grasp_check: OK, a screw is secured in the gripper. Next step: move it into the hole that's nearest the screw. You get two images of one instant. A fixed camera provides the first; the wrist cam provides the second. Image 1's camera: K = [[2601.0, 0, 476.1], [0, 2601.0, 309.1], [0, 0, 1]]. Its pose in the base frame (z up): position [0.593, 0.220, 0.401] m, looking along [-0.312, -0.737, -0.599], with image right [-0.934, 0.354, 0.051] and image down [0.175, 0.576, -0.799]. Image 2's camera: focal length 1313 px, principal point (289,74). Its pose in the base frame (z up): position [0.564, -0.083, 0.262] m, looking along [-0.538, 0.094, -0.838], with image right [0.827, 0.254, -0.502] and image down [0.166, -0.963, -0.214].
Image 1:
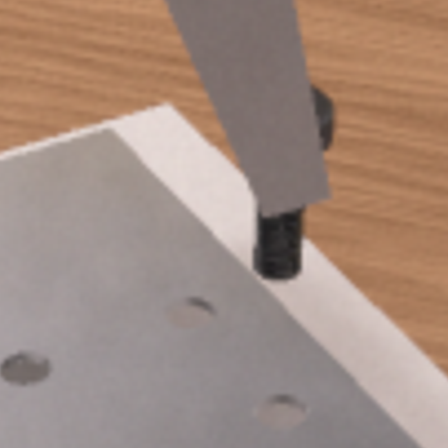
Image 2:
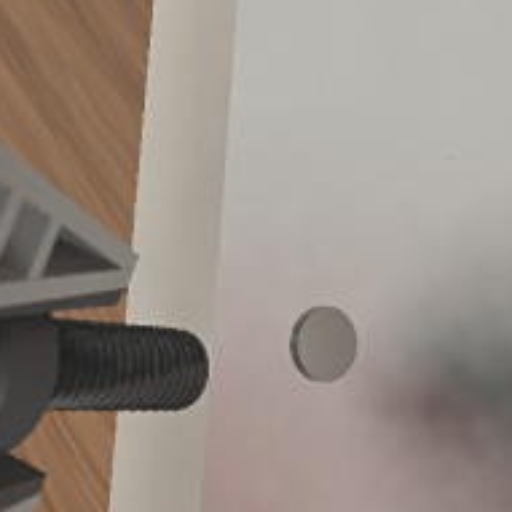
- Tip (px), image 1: (277,269)
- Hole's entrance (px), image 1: (280,411)
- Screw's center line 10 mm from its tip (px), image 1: (279,217)
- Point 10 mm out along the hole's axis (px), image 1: (281,363)
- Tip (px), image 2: (178,369)
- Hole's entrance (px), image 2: (323,343)
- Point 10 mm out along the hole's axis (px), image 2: (278,340)
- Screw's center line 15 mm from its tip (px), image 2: (73,364)
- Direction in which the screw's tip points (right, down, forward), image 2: [0.54, 0.21, 0.81]
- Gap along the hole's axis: 26.4 mm
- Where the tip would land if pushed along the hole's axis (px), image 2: (312,375)
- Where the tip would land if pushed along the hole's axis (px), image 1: (276,397)

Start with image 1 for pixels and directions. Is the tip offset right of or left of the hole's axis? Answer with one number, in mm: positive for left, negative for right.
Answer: 0.8

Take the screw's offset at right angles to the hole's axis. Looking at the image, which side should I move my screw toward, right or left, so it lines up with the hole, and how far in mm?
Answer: Right, 0.8 mm

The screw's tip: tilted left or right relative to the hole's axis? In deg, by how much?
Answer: 2° left

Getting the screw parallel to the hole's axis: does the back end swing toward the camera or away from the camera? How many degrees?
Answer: 1° toward

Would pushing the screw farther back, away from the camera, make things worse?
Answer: Yes

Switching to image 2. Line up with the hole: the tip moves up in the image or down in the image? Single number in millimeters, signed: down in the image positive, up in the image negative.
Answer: -3.6
